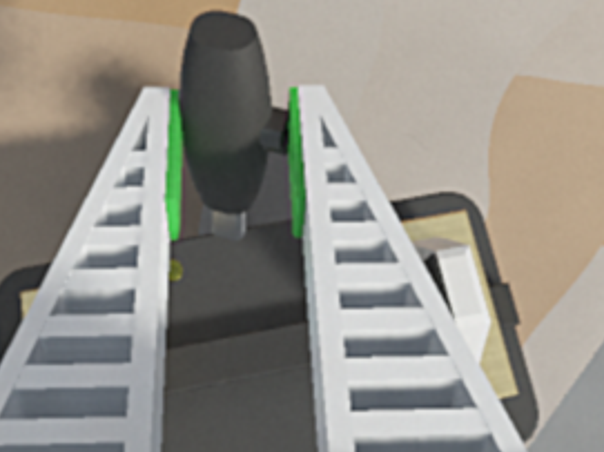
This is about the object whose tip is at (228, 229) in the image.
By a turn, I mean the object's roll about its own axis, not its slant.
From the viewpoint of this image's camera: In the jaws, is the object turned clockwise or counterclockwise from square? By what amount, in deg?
clockwise, 19°
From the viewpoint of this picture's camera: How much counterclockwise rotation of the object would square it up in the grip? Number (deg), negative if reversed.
19
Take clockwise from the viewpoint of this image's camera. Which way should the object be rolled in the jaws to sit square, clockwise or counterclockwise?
counterclockwise
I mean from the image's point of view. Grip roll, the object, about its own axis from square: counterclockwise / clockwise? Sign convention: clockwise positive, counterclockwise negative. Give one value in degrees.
19
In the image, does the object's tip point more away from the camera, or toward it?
away
